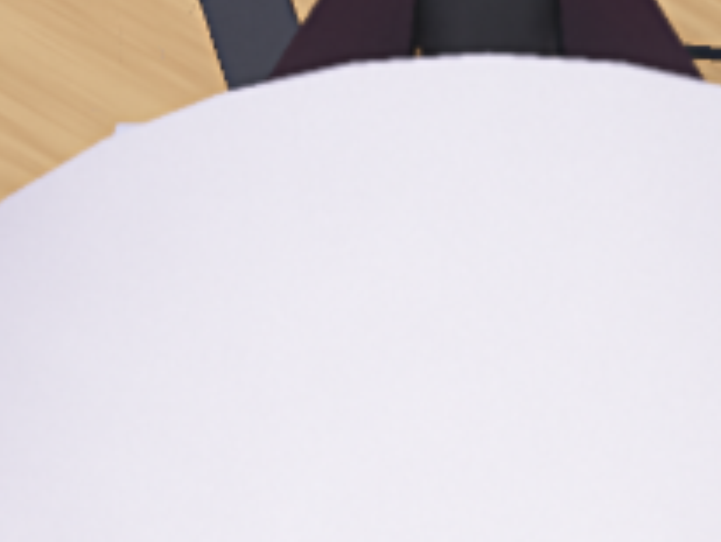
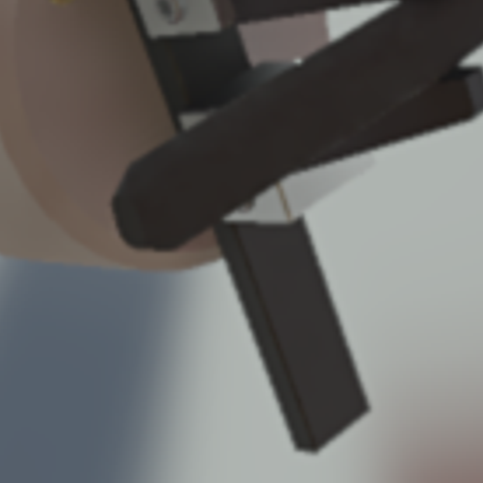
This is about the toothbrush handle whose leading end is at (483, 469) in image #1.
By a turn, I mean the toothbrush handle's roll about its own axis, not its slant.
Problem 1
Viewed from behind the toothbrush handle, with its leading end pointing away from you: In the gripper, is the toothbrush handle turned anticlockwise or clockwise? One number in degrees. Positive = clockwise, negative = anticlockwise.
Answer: -12

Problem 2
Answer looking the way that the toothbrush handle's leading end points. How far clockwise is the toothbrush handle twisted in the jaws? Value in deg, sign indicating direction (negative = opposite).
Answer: -12

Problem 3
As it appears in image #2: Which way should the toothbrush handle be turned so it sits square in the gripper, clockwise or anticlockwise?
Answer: Anticlockwise

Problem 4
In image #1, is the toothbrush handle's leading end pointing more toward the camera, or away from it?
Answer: Away
